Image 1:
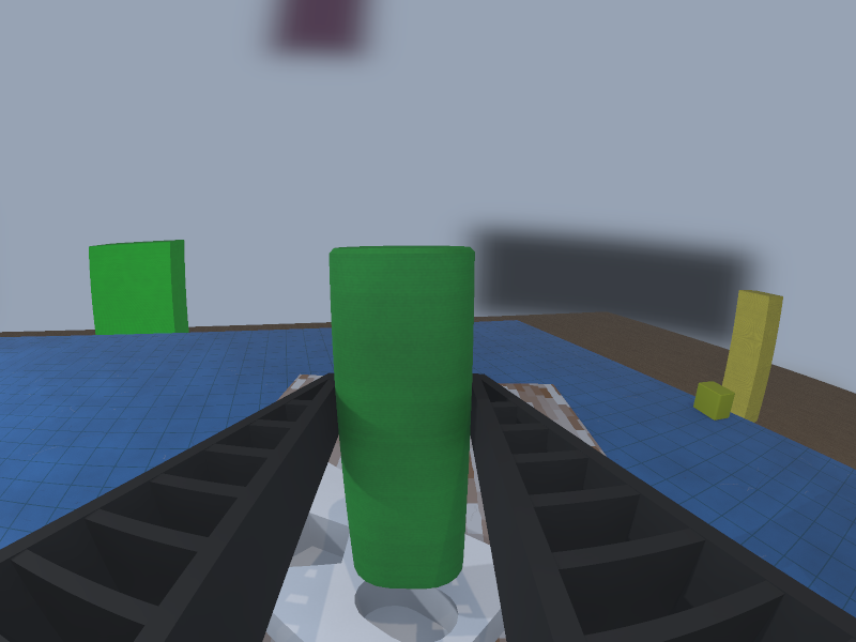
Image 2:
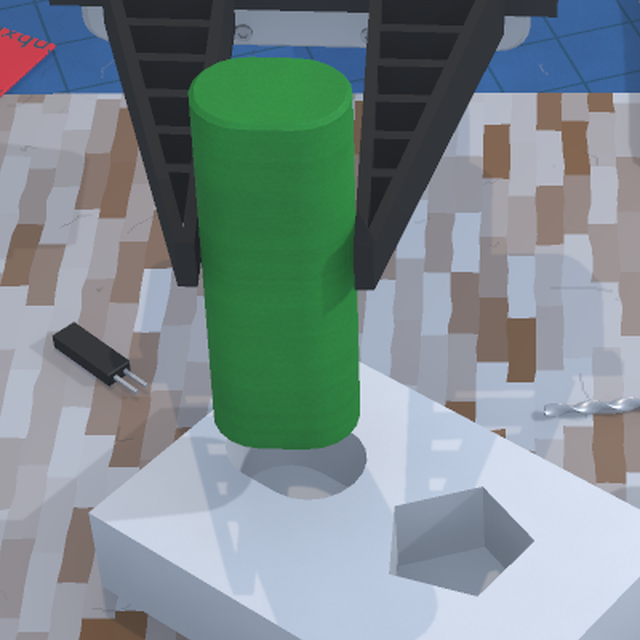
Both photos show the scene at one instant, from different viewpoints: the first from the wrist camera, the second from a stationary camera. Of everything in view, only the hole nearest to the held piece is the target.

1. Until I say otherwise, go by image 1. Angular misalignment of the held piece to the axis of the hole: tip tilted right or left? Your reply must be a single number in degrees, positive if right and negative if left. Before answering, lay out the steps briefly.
Tip at (408, 563)
50 mm back along its center line: (404, 438)
If it were straight, that would be at (411, 439)
The difference has a component of 6.7 px left
At about 3.56 px/mm, that's 6.7 / 3.56 = 1.9 mm
Its rear end leans asin(1.9 / 50) = 2° that way, so its tip points right
Answer: 2

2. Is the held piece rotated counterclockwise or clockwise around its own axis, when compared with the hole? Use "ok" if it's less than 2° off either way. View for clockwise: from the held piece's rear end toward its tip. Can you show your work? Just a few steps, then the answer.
Across its tip, its midline runs from (358, 561) to (458, 563)
Matched to the hole, that would run from (372, 543) to (449, 584)
So it's rolled about 37° counterclockwise
Answer: counterclockwise

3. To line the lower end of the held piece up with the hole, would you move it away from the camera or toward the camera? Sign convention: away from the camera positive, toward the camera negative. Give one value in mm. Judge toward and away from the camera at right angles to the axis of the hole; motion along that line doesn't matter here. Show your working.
Image 1: tip at (408, 563), hole at (405, 605)
Image 2: tip at (287, 415), hole at (296, 451)
Let g be the gap along the axis, d the offset away from image 1's camera, and s the offset to the right in image 1
s ≈ 0.8 mm
In image 1 it looks 15.1 mm out along the axis: 0.62 g + 0.79 d = 15.1
In image 2 it looks 9.3 mm out along the axis: 0.71 g - 0.7 d + 0.07 s = 9.3
Solving: g = 18.0 mm, d = 5.0 mm
Answer: -5.0

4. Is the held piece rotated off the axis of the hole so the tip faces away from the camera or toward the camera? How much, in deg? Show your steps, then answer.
Tip at (408, 563)
50 mm back along its center line: (404, 438)
If it were straight, that would be at (411, 439)
The difference has a component of 1.2 px away from the camera
At about 1.69 px/mm, that's 1.2 / 1.69 = 0.7 mm
Its rear end leans asin(0.7 / 50) = 1° that way, so its tip points toward the camera
Answer: 1° toward
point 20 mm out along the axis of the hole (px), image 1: (405, 570)
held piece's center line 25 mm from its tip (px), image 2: (283, 343)
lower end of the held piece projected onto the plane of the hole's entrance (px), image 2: (292, 465)
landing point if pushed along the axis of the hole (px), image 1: (407, 595)
